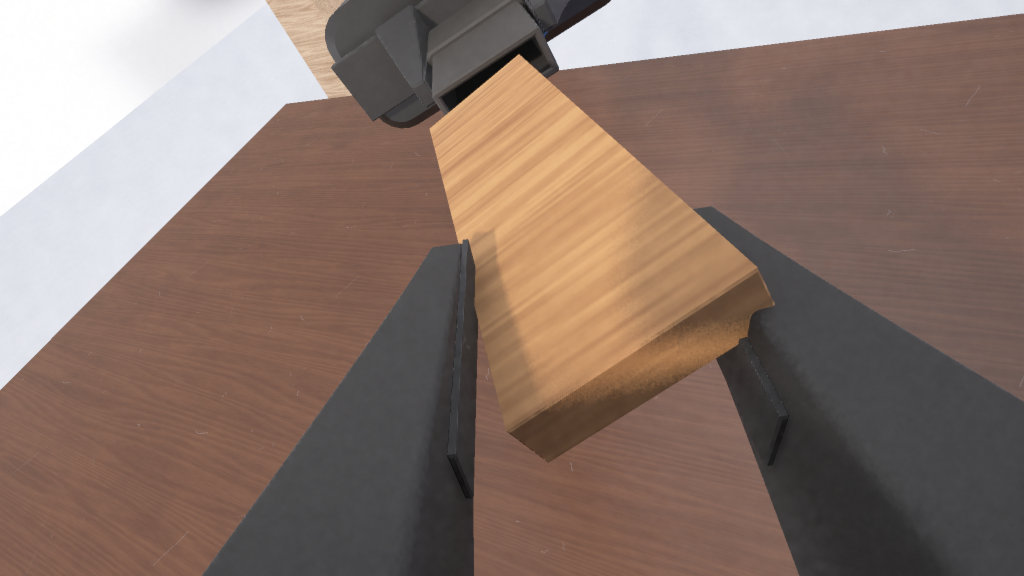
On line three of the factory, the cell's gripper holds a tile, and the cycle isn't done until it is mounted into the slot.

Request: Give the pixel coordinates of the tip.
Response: (482, 104)
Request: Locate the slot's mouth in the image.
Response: (495, 83)
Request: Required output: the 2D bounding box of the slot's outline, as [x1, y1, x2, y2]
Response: [440, 36, 551, 125]
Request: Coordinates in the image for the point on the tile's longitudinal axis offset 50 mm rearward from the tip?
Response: (544, 208)
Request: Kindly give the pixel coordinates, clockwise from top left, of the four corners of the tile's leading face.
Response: (429, 128), (518, 54), (536, 81), (449, 151)
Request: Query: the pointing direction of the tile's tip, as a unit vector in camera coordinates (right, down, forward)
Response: [-0.21, -0.57, 0.80]
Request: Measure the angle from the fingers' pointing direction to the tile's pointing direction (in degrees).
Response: 11°
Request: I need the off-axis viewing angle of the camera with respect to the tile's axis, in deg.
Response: 18°
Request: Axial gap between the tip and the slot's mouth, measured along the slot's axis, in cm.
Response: 1.0 cm
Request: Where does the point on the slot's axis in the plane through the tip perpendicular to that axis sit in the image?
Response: (500, 97)
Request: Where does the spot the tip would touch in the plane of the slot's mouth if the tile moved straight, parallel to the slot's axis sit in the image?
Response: (479, 90)
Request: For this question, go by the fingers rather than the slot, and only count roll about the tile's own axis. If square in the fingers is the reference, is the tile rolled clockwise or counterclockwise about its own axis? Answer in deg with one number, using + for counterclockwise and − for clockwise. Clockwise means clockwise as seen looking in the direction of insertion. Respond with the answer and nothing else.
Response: 26
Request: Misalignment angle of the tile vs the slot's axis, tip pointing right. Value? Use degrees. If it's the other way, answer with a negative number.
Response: -6
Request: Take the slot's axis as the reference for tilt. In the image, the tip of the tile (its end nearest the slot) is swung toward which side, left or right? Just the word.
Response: left
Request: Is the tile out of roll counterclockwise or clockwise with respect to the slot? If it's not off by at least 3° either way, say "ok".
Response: counterclockwise
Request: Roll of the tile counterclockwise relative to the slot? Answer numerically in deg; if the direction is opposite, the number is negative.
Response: 5
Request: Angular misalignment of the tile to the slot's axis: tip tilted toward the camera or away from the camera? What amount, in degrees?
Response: away, 1°
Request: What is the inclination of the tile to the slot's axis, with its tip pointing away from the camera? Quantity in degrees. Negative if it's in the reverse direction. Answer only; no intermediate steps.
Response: 1
